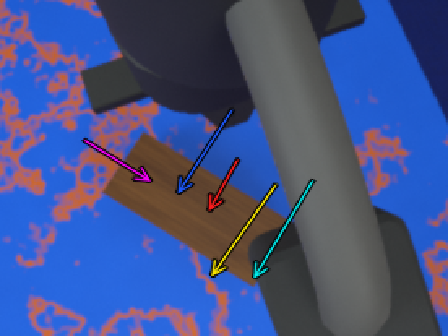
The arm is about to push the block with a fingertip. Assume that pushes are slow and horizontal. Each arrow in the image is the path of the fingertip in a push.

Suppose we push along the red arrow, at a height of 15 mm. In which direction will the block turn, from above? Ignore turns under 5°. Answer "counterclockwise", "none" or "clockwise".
clockwise
